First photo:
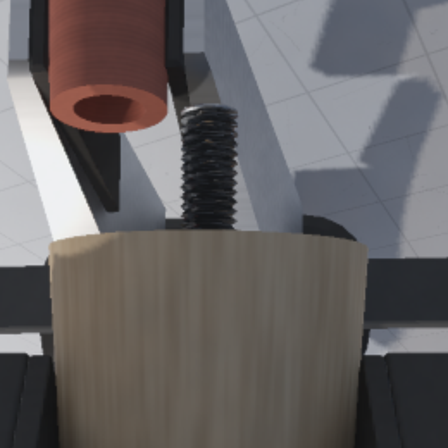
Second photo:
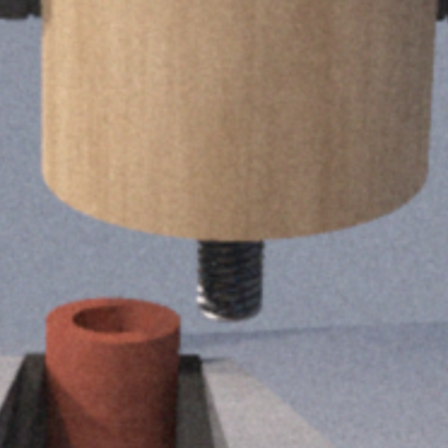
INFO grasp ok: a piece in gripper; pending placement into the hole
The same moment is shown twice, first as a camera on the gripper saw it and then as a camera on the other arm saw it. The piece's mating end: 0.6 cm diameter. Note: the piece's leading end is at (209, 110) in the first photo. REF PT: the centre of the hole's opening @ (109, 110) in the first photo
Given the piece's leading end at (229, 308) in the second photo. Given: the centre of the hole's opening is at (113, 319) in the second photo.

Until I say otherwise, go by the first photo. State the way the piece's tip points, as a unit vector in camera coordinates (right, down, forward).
[0.01, -1.00, -0.09]

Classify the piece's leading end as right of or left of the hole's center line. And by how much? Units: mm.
Right, 10.3 mm

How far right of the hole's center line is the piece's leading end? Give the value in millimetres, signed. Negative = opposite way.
10.3

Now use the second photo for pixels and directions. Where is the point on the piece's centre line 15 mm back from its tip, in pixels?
(233, 150)

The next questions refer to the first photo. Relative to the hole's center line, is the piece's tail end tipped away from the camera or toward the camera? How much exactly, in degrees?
Away, 8 degrees

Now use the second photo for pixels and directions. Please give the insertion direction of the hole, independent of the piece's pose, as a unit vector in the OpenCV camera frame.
[-0.01, 0.92, 0.39]

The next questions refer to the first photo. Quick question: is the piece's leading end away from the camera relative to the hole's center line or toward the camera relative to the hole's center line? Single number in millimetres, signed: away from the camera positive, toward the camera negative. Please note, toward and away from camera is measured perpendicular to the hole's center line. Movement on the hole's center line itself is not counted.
-2.2

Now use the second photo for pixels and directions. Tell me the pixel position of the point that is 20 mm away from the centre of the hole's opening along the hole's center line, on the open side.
(115, 94)

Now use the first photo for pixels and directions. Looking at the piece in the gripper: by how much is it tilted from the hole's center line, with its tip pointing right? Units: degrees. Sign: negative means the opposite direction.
1

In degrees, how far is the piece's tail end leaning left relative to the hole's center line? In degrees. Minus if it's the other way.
1

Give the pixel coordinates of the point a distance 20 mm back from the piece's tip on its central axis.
(207, 308)

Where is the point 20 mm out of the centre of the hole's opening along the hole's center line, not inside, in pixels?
(110, 301)

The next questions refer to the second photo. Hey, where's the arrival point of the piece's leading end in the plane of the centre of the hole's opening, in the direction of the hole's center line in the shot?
(229, 317)

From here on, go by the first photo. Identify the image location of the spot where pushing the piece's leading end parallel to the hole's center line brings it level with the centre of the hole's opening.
(209, 102)
